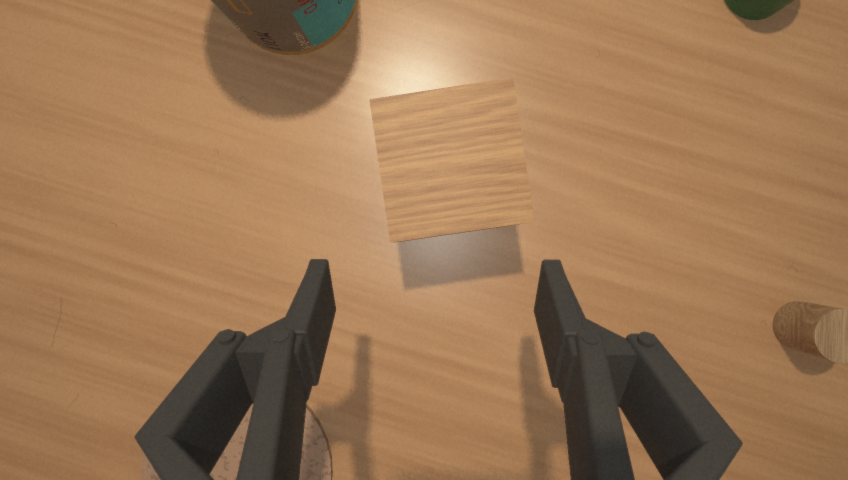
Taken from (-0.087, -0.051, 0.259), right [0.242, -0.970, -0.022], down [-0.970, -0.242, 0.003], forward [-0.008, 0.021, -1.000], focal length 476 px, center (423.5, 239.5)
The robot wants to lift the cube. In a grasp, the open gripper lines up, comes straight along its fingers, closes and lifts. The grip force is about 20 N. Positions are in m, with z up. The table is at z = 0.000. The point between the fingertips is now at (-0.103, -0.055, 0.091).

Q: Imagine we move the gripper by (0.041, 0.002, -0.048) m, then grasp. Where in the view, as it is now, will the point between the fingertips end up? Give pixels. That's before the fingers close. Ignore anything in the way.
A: (453, 186)

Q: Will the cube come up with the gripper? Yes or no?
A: Yes

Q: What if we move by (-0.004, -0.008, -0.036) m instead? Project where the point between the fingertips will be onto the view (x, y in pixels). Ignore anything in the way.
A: (449, 292)

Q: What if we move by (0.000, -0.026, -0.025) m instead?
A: (496, 295)

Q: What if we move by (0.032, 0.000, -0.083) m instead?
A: (449, 211)

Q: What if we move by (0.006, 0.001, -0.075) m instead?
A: (434, 259)

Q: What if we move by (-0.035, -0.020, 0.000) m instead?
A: (465, 397)

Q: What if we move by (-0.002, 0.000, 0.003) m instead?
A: (433, 291)

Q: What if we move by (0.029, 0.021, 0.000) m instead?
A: (396, 190)

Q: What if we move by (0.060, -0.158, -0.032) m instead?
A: (840, 230)
